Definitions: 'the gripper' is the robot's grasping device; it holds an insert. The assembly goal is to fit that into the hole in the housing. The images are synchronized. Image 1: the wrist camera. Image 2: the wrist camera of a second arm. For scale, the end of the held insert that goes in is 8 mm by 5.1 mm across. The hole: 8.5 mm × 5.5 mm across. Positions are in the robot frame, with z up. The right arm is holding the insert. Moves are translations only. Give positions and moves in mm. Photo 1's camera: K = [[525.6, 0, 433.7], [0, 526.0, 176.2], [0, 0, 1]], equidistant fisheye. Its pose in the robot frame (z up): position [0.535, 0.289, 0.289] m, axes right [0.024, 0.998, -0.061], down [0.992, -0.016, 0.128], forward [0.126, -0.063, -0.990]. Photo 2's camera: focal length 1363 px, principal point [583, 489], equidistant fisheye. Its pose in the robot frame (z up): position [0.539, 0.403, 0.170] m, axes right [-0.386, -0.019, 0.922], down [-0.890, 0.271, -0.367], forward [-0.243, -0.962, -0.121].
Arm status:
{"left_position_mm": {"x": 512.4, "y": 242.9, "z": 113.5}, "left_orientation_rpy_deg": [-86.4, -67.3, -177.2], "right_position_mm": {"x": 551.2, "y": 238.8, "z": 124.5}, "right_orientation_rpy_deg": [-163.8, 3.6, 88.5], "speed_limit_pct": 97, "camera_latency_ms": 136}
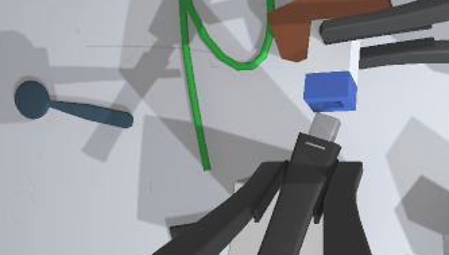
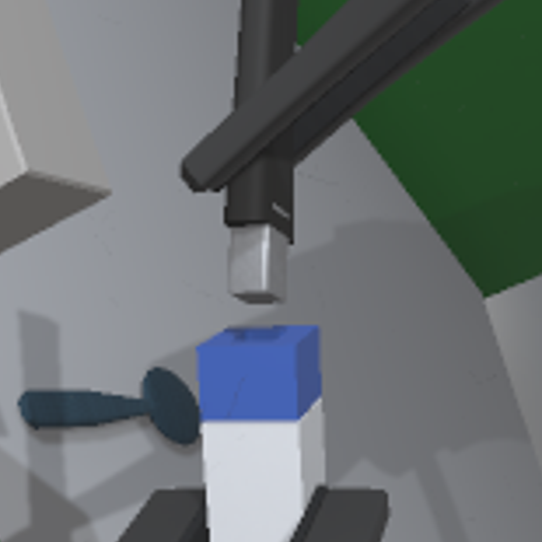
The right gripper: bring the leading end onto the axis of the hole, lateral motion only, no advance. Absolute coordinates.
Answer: {"x": 551.2, "y": 238.8, "z": 124.5}
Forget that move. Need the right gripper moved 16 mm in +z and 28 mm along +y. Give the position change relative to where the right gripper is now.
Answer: {"x": 0.0, "y": 28.0, "z": 16.0}
